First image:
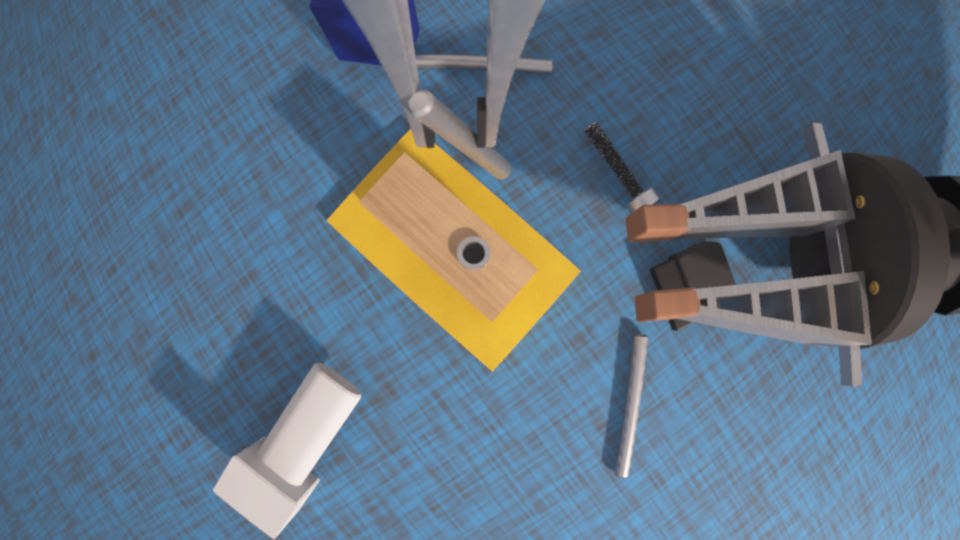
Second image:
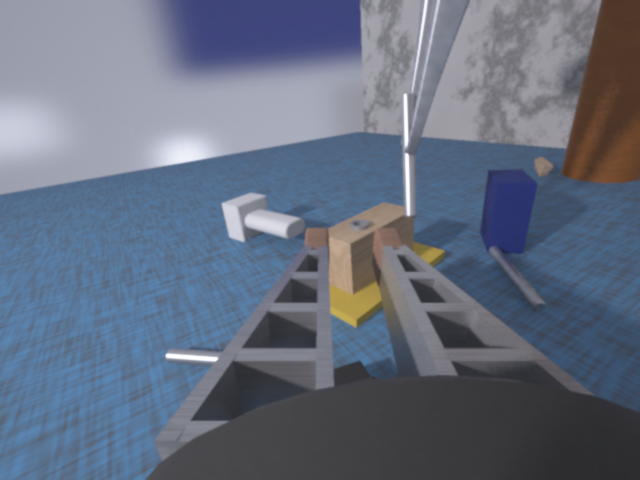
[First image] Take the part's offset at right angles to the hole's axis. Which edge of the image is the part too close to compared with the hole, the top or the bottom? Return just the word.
top
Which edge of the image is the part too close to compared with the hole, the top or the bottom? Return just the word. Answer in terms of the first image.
top
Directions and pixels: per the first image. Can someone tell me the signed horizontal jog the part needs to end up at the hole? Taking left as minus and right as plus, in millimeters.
-10.0 mm
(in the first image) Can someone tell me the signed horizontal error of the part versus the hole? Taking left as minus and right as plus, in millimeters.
+10.0 mm
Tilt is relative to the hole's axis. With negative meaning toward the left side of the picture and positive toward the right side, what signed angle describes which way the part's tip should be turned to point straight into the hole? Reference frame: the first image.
-20°
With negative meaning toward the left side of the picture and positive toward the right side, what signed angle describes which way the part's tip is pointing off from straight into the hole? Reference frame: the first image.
+20°
